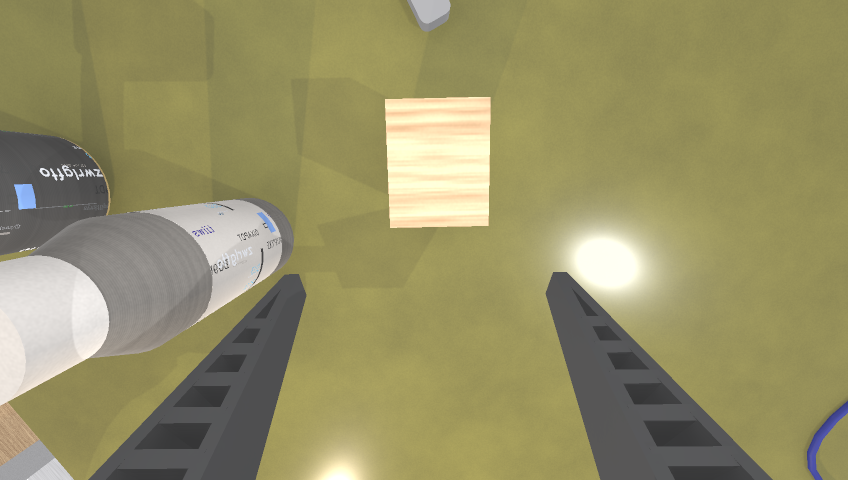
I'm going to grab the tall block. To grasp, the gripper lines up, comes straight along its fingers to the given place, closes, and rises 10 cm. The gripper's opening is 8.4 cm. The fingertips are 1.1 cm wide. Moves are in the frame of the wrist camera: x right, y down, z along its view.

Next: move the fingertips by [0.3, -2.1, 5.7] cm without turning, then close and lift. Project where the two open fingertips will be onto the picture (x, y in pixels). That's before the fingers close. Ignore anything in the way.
[350, 229] and [513, 227]

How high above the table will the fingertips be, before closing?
0.4 cm

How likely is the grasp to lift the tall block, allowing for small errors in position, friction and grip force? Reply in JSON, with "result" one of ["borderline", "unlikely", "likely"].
{"result": "unlikely"}
